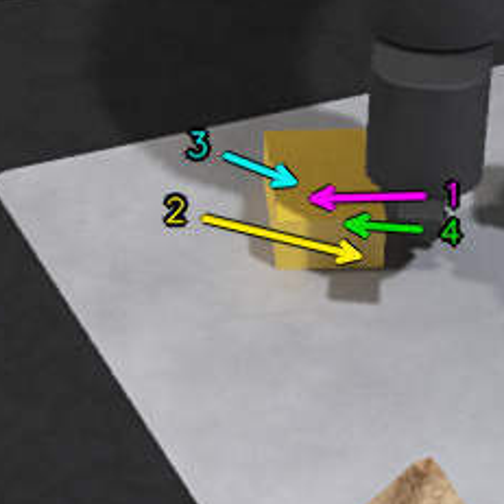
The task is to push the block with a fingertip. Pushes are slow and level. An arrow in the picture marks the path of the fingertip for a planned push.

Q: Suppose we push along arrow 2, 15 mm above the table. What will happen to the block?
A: It slides, and turns counterclockwise by about 40° (seen from above).
